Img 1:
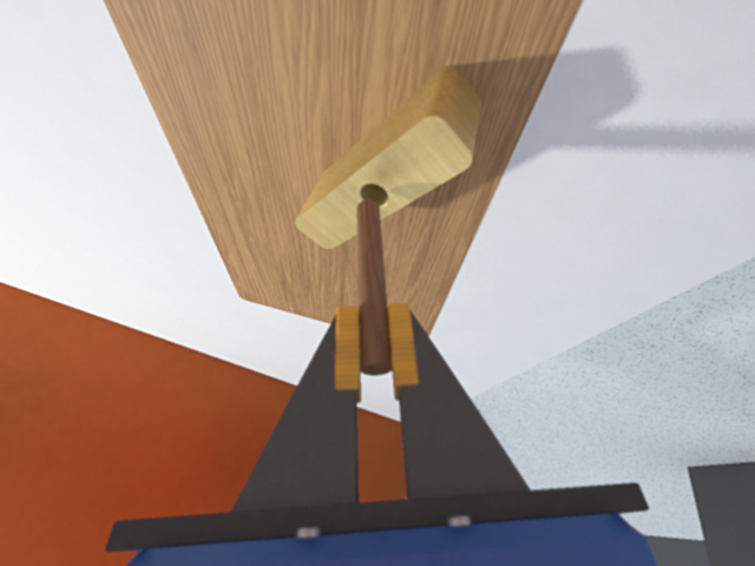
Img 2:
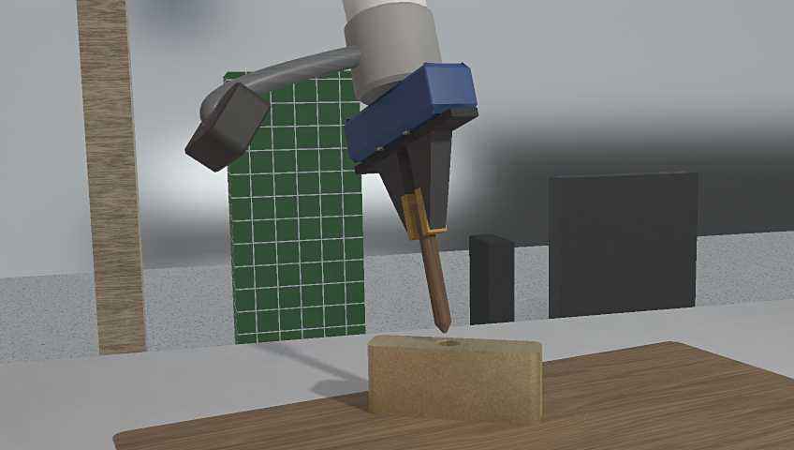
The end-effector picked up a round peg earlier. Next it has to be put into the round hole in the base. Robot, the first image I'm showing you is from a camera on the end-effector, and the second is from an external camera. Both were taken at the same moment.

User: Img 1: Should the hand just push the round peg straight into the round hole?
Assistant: No. Tilt the round peg's tail end 16.8° left and 6.1° farther from the camera, pivoting on its tip. Shift the round peg 2 mm right and 3 mm farther from the camera. Then slide it straight in.
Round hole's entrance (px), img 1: (374, 196)
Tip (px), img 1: (367, 199)
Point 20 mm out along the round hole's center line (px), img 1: (362, 224)
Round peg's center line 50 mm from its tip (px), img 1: (372, 287)
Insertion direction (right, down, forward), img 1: [0.25, -0.78, 0.58]
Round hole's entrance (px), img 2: (448, 342)
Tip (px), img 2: (445, 333)
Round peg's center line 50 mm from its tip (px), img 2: (430, 254)
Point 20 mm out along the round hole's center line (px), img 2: (448, 311)
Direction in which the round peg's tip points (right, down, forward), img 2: [0.18, 0.97, -0.14]
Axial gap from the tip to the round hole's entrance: 7 mm
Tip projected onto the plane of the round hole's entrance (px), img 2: (445, 344)
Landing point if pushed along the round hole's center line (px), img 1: (371, 190)
